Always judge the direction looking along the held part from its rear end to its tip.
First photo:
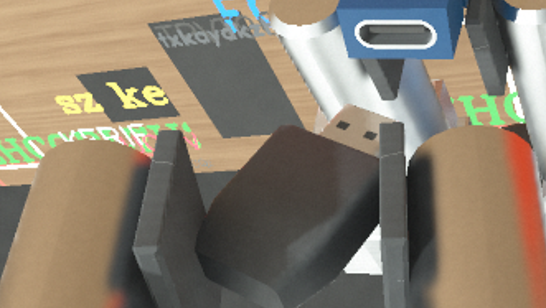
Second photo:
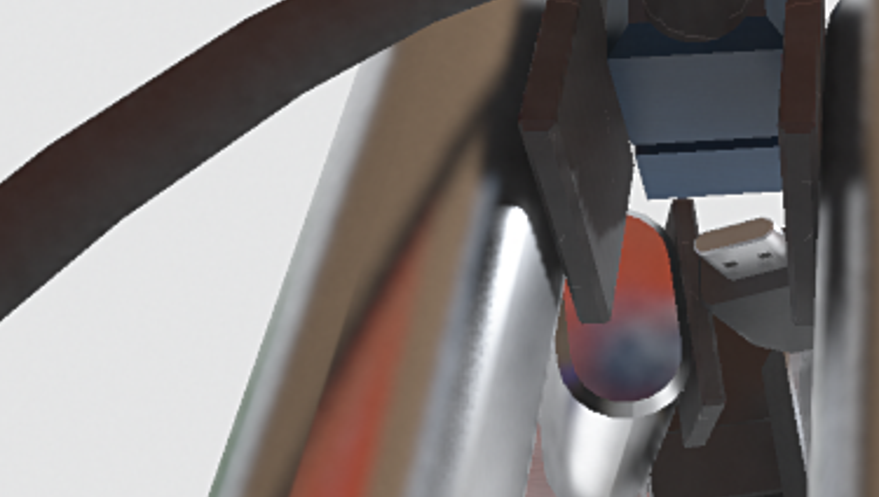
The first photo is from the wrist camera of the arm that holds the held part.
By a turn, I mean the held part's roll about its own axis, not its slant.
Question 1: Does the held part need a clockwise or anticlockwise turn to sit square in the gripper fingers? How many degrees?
8° clockwise
